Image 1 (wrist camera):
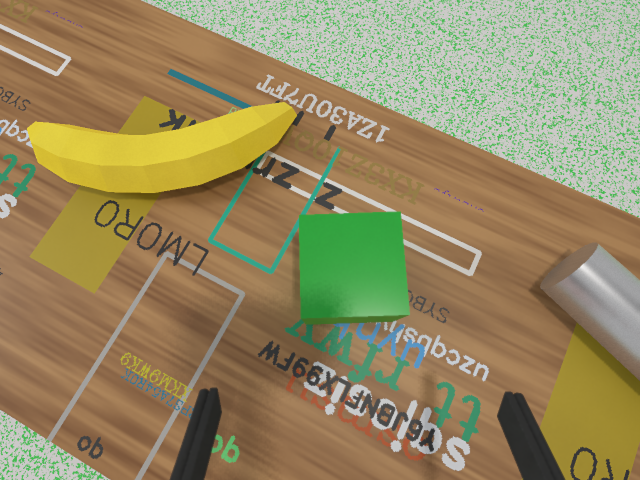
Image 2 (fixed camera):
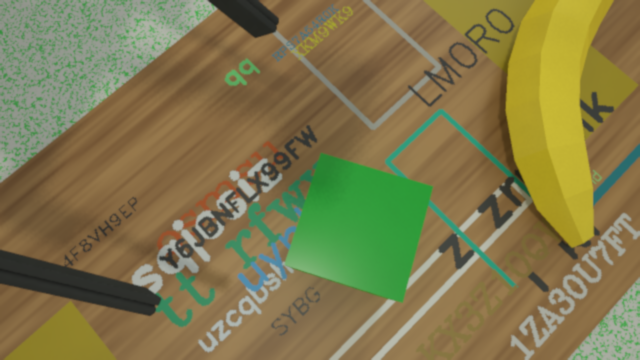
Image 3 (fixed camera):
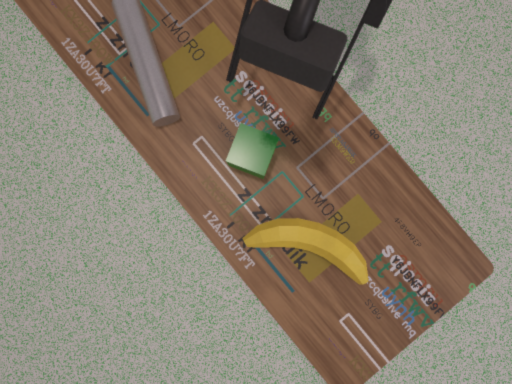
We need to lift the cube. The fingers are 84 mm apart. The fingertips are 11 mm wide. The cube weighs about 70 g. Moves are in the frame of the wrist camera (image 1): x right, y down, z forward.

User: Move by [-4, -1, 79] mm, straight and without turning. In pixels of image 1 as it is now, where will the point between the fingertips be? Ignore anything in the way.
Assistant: [335, 334]

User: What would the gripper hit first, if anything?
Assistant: The table

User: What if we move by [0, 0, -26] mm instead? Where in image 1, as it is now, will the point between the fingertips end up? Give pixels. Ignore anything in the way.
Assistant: [370, 445]

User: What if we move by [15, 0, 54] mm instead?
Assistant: [381, 351]

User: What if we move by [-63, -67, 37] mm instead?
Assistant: [190, 193]

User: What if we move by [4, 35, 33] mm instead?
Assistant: [361, 458]

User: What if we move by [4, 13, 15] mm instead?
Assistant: [365, 421]

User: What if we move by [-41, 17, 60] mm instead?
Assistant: [254, 384]

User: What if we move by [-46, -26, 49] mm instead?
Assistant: [237, 293]
